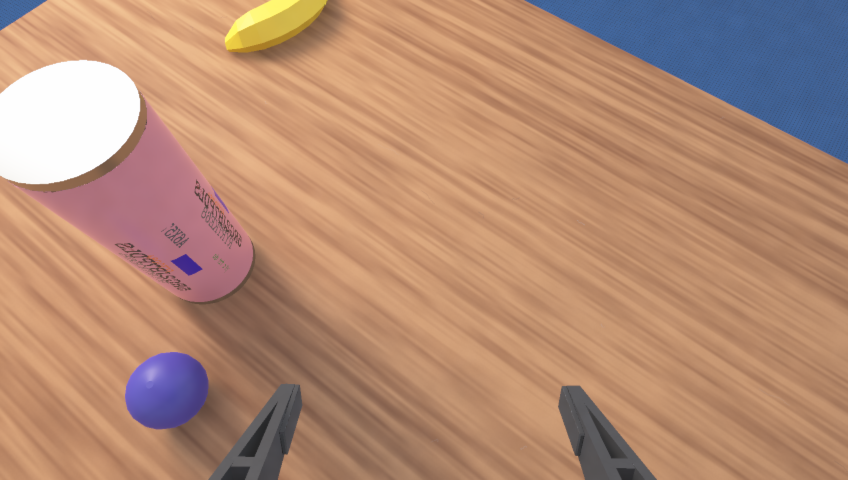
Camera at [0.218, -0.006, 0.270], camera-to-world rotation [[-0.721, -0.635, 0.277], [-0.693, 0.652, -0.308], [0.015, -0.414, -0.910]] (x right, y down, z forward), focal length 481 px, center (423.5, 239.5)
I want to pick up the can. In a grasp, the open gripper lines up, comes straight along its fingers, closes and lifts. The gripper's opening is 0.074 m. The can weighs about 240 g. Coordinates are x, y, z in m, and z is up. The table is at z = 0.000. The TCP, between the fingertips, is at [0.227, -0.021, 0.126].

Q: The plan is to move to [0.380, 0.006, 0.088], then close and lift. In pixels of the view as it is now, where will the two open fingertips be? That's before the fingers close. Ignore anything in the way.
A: [40, 194] and [213, 196]

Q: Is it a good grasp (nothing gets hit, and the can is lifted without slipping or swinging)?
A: Yes.

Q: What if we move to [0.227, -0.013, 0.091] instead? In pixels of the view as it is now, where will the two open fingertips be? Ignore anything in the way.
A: [304, 424] and [516, 425]

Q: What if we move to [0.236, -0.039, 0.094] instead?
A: [340, 349] and [543, 351]

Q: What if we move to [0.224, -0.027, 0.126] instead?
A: [322, 386] and [578, 388]
